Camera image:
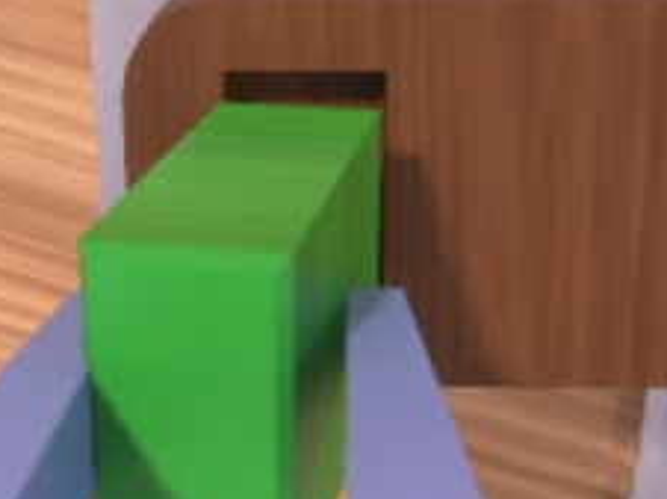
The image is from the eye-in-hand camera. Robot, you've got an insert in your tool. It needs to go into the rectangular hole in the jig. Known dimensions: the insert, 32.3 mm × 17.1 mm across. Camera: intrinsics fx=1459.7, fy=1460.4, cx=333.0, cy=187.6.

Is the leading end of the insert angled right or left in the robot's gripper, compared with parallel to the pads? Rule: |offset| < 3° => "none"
Right
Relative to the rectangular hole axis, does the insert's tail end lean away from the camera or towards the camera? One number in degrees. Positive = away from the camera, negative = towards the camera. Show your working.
Leading end at [302, 246]
30 mm back along its center line: [236, 357]
If it were straight, that would be at [291, 365]
The difference has a component of 1.0 px towards the camera
At about 10.12 px/mm, that's 1.0 / 10.12 = 0.1 mm
Its tail end leans asin(0.1 / 30) = 0° that way
=> 0
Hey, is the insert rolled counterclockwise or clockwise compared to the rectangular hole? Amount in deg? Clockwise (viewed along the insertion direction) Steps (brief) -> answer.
Across its leading end, its midline runs from [237, 242] to [368, 251]
Matched to the rectangular hole, that would run from [237, 242] to [368, 251]
So it's rolled about 0°
=> 0°
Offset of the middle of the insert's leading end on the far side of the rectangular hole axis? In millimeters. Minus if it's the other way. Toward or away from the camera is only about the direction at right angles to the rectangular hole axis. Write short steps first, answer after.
Leading end at [302, 246], rectangular hole at [305, 212]
Gap along the axis ≈ 12.0 mm
Pushed straight in, it lands at [305, 210]
Its miss has a component of 1.8 px towards the camera
Scale that way ≈ 8.05 px/mm
Offset = 1.8 / 8.05 = 0.2 mm
=> -0.2
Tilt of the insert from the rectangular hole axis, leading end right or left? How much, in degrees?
Right, 10°
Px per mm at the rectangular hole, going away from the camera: 8.1
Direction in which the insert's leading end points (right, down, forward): [0.18, -0.29, 0.94]
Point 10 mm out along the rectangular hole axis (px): [302, 242]
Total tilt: 10°
